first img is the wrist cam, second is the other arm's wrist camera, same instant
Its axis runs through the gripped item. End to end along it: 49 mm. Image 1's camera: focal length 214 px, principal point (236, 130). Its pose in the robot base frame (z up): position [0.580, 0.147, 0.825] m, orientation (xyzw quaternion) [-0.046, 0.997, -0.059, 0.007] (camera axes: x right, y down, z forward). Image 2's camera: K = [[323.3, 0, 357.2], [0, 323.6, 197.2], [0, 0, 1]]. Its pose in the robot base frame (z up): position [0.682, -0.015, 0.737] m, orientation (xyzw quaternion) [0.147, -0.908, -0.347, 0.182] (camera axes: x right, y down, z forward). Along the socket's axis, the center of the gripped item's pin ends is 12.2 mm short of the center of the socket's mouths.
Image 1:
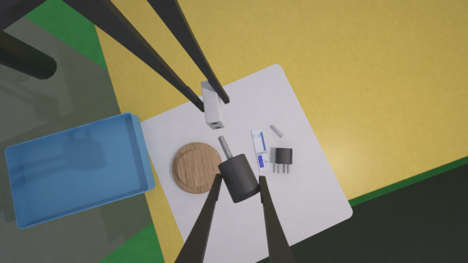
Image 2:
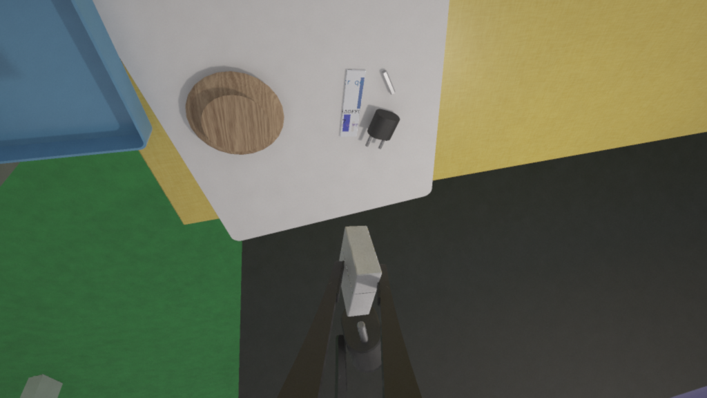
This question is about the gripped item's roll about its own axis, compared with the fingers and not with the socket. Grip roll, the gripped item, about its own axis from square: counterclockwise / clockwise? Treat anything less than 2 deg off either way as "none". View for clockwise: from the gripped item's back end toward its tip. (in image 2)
none
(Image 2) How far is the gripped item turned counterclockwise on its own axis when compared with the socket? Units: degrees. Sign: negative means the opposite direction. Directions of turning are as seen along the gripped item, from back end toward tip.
-1
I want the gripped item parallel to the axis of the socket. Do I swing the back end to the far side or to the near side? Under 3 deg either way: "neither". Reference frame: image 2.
Near side
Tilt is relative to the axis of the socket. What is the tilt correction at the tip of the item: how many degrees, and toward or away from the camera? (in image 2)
6° away from the camera
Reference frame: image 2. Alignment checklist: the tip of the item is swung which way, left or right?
left
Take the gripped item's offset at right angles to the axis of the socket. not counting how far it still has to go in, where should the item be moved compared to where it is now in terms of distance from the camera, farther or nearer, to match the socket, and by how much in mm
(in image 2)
farther, 2.8 mm
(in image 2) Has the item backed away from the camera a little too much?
No
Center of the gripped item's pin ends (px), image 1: (221, 138)
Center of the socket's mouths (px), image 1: (216, 125)
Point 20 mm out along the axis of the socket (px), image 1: (219, 149)
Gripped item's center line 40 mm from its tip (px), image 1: (242, 185)
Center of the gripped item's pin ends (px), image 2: (356, 309)
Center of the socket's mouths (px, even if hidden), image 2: (352, 290)
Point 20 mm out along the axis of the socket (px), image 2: (347, 310)
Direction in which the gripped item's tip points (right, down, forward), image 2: [-0.13, -0.74, -0.66]
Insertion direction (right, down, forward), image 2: [0.15, -0.77, -0.63]
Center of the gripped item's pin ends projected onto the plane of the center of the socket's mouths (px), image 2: (360, 296)
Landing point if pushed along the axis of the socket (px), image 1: (219, 124)
